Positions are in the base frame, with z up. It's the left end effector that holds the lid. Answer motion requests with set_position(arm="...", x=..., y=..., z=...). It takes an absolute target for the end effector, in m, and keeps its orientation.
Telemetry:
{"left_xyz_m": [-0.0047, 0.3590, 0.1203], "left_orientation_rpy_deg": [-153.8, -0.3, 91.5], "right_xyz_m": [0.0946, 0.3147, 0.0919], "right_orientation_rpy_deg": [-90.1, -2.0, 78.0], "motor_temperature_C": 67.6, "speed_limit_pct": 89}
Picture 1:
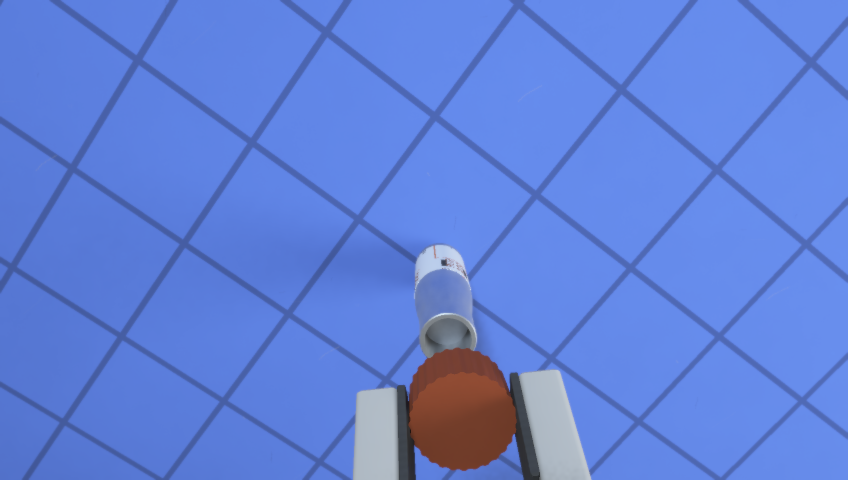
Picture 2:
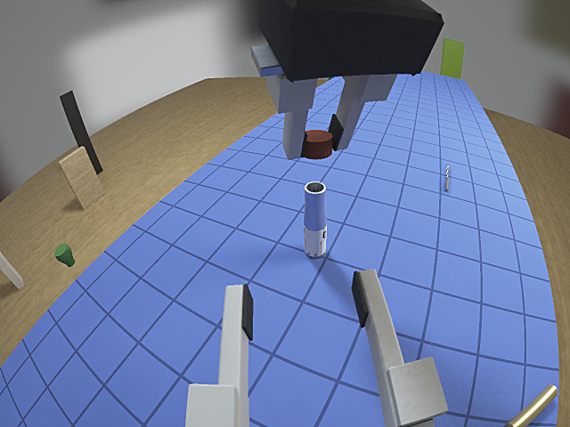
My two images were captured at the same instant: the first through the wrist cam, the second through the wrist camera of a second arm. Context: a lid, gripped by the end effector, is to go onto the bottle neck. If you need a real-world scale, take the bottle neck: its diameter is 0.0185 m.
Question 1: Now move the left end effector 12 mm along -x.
set_position(arm="left", x=-0.0167, y=0.3590, z=0.1203)
